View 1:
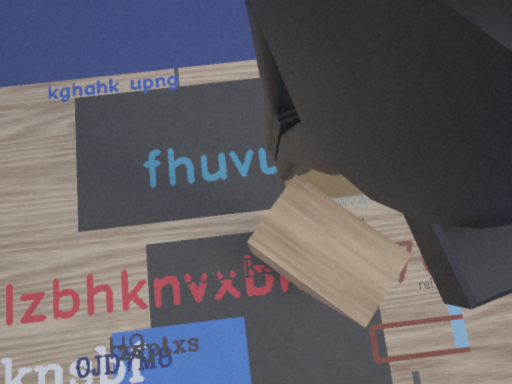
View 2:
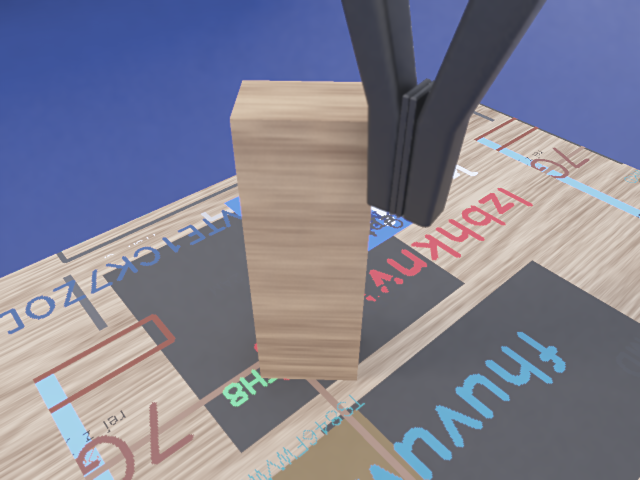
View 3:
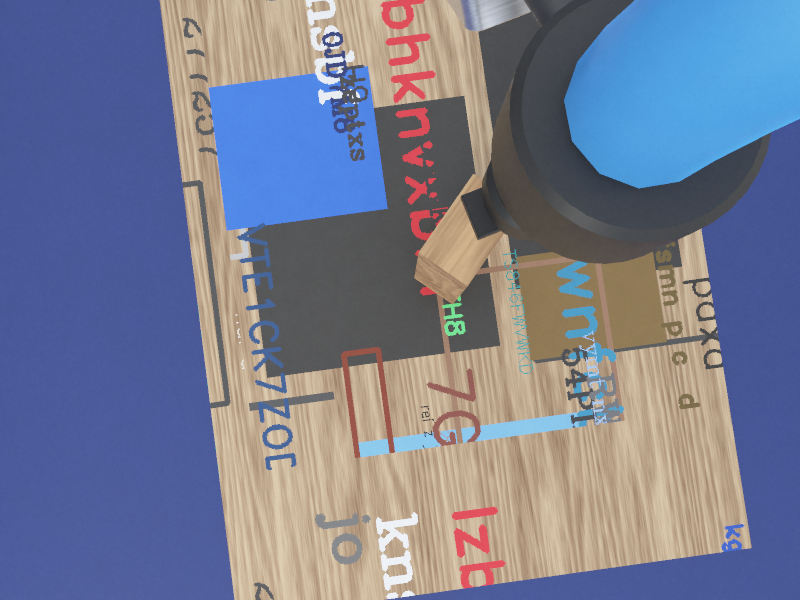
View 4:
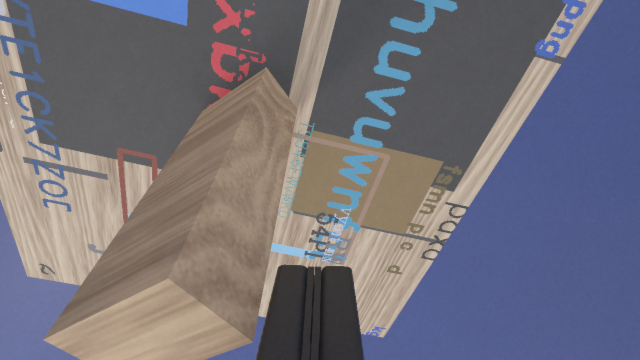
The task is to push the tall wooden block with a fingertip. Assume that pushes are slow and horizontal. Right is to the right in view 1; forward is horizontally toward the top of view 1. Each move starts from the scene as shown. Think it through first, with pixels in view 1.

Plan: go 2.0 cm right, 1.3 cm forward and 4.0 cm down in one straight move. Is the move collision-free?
Path of the gripper's tip: (287, 151) to (321, 150)
Height above the table: 10.4 cm to 6.3 cm
Nothing is in the way.
Answer: Yes.

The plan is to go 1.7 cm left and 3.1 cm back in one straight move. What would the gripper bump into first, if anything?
Path of the gripper's tip: (287, 151) to (241, 233)
Height above the table: 10.4 cm to 10.4 cm
After 0.1 cm, a finger hits the tall wooden block at (296, 174).
Answer: The tall wooden block

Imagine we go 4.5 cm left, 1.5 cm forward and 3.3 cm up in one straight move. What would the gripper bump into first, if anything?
Path of the gripper's tip: (287, 151) to (142, 67)
Height above the table: 10.4 cm to 13.7 cm
Nothing is in the way.
Answer: Nothing
